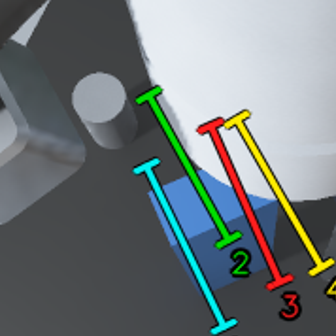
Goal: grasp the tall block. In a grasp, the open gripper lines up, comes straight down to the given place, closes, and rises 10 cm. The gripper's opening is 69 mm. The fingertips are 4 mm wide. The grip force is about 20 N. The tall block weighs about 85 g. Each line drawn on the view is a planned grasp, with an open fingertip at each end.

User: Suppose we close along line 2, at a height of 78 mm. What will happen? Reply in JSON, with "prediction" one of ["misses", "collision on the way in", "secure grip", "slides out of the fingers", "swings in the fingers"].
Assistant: {"prediction": "collision on the way in"}
